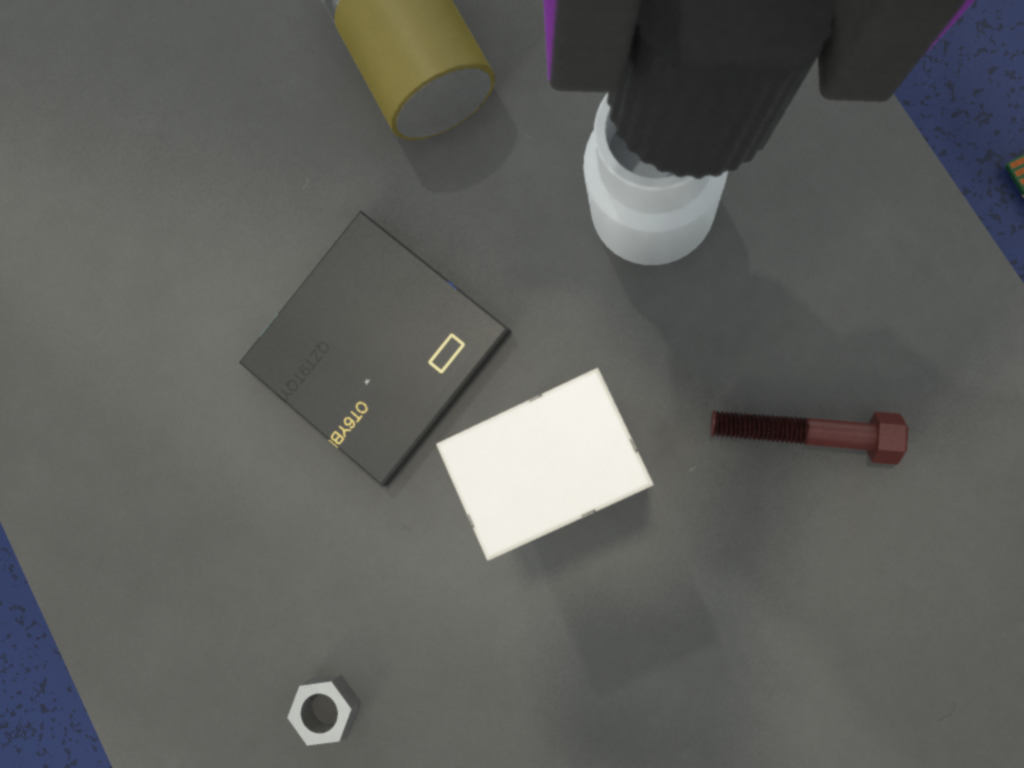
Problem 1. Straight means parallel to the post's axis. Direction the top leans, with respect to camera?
Away from the camera.

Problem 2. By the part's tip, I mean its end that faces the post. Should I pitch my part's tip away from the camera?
Yes.

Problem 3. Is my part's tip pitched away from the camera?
No.

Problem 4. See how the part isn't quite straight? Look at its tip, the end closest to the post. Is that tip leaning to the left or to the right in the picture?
Left

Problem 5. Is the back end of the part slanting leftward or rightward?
It slants rightward.

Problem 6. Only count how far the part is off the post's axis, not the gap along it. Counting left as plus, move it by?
5 mm

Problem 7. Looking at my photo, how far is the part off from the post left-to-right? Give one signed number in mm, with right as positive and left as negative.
+5 mm

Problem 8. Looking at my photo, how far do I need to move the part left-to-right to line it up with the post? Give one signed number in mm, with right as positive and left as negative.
-5 mm

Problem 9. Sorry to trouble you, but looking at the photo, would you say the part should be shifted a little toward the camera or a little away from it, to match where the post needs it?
toward
